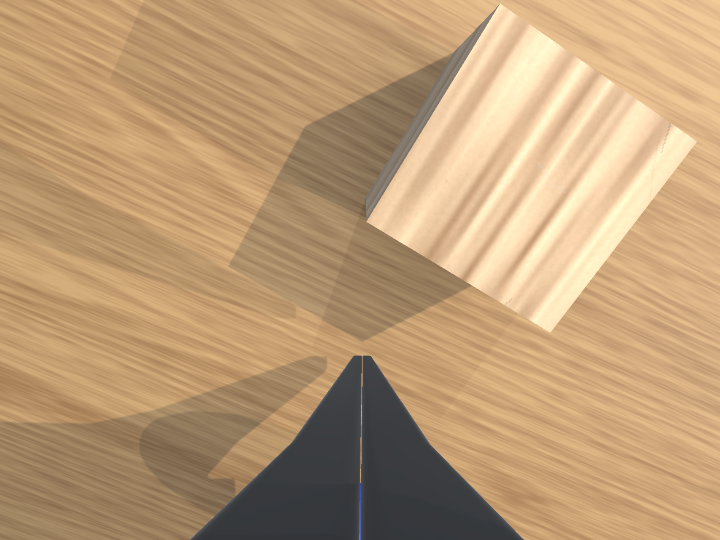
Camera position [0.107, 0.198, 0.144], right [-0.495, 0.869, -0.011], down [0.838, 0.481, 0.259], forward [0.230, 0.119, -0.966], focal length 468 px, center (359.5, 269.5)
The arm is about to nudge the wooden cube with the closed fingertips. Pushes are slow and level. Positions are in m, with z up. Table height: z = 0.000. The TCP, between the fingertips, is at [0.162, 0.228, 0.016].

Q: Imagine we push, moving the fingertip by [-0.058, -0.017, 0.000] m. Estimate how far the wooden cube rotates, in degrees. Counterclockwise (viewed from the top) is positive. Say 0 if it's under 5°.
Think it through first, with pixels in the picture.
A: The push goes from [362, 362] to [413, 162].
In the picture, it goes mostly up.
The center of mass is at [495, 175]. Projected to the push's height, it's at [487, 173].
The push's line passes left of the center of mass.
Pushing up, left of the center of mass, turns it clockwise.
Answer: -31
